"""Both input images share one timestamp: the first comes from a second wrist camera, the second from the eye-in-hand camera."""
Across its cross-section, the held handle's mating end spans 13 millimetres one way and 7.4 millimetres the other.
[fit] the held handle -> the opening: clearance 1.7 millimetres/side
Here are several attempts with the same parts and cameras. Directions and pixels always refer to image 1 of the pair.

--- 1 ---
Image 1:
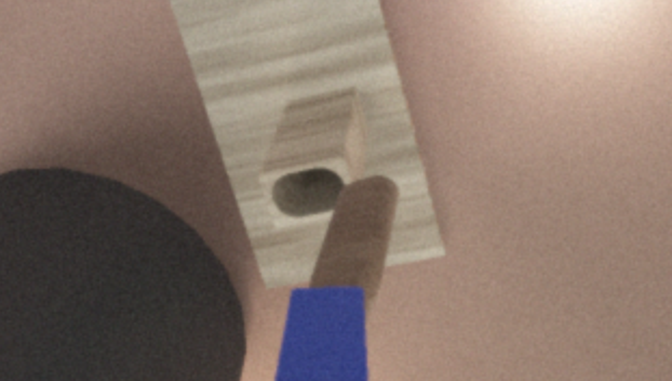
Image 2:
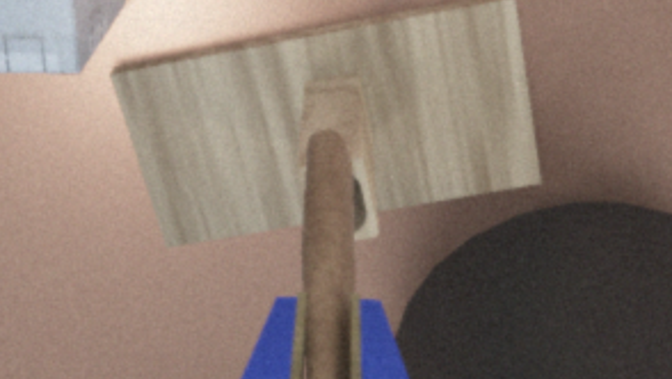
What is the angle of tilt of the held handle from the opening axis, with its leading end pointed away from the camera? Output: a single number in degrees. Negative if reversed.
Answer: -1

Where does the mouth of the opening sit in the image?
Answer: x=308, y=192

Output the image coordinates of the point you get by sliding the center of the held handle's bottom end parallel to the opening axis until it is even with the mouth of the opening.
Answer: x=371, y=185

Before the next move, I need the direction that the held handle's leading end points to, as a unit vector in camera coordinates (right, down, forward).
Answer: [0.16, -0.31, 0.94]

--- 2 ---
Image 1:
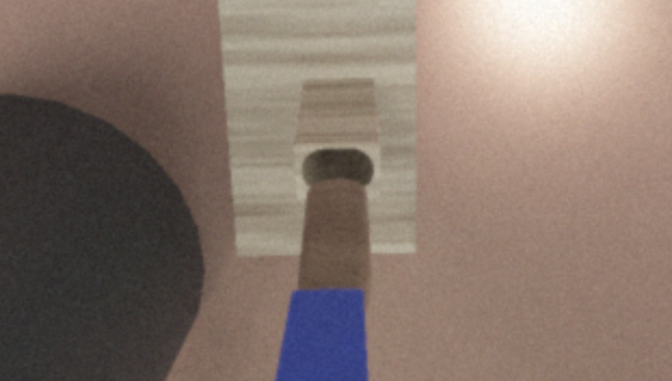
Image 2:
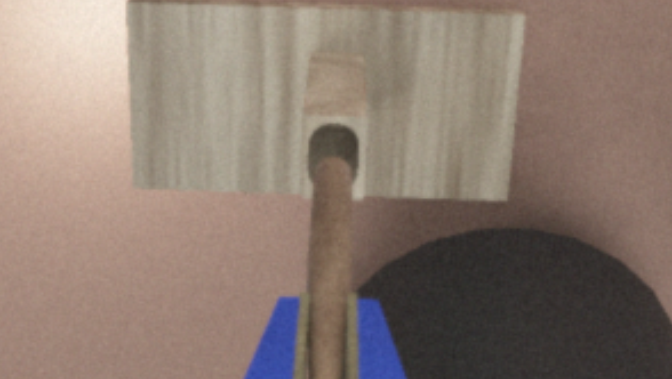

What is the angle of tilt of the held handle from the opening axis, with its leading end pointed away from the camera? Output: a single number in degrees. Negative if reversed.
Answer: 0

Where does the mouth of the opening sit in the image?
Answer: x=337, y=170

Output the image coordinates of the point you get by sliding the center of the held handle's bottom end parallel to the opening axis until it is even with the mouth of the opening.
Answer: x=337, y=170

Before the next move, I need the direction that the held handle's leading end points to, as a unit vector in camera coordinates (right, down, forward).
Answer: [0.01, -0.30, 0.95]

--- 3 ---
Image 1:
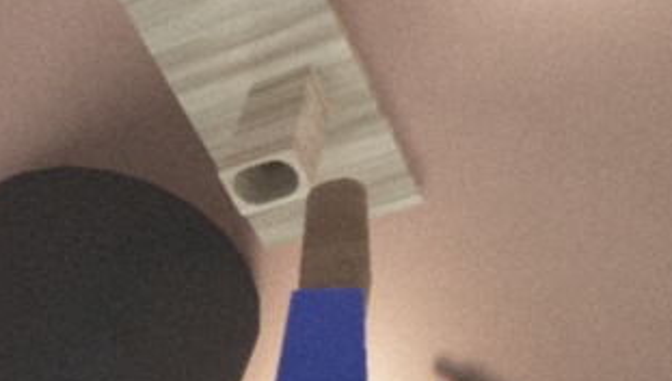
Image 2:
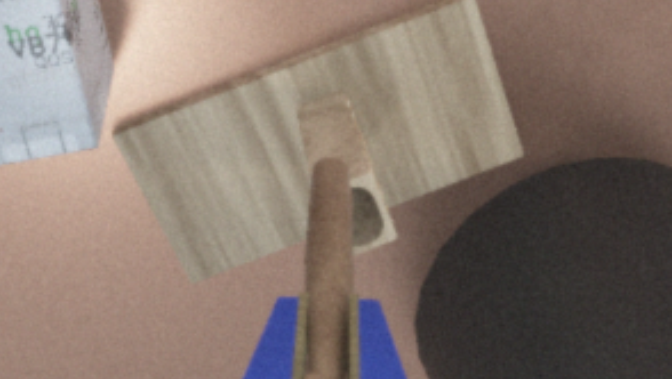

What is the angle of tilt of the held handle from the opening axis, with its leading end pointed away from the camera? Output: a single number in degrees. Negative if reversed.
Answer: 10

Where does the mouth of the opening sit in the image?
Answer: x=265, y=183

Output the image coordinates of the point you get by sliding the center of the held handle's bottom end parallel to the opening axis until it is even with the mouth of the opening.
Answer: x=342, y=157

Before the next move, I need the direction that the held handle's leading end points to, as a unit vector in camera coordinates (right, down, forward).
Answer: [0.01, -0.30, 0.95]
